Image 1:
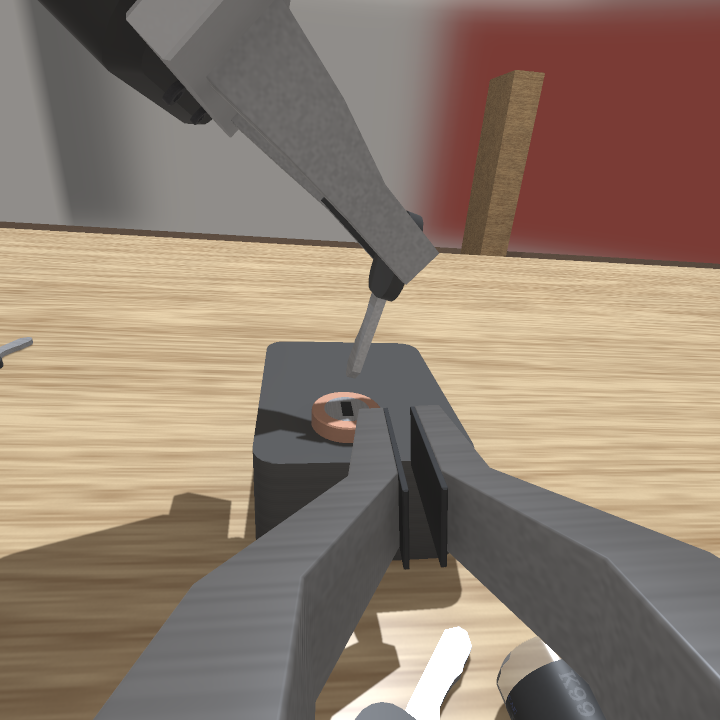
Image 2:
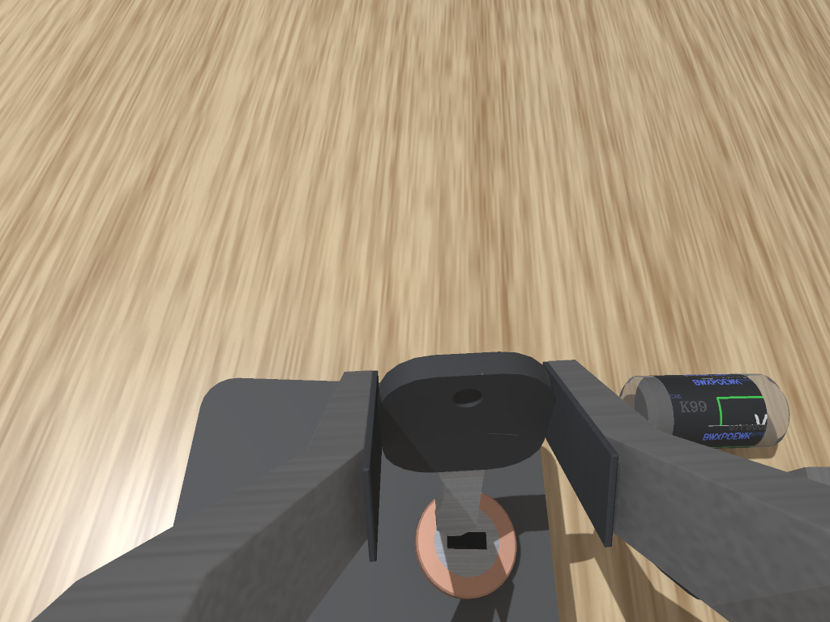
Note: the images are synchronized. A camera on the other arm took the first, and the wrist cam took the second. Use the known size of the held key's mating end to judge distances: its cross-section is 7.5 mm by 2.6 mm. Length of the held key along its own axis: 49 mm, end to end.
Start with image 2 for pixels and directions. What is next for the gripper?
Swing the held key's back end 4.7° right and 15.3° down in the image, pivoting on its tip. Roll it 3.1° clockwise, as seen from its back end. Move the held key 3.7 mm right and 0.9 mm down in the image. Then push it straight in.
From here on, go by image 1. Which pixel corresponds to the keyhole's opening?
(346, 408)
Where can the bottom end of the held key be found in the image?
(350, 376)
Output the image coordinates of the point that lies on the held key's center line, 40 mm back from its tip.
(396, 244)
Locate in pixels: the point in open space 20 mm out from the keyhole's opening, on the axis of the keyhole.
(351, 347)
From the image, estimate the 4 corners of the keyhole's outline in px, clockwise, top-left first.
(340, 401), (350, 401), (353, 416), (342, 416)
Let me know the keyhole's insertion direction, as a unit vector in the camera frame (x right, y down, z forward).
[-0.07, 0.90, 0.43]
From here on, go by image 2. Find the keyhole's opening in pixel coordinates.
(466, 540)
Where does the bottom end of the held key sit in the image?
(454, 529)
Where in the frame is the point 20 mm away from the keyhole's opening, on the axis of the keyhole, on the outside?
(484, 525)
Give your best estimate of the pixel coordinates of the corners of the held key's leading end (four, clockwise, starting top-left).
(447, 522), (459, 522), (461, 535), (449, 536)
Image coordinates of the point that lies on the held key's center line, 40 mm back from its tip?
(464, 406)
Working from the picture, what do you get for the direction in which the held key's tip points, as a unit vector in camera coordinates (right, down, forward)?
[0.02, 0.72, 0.70]
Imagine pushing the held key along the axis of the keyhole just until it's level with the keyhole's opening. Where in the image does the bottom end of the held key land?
(448, 535)
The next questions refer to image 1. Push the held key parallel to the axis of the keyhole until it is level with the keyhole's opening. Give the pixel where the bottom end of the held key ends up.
(348, 402)
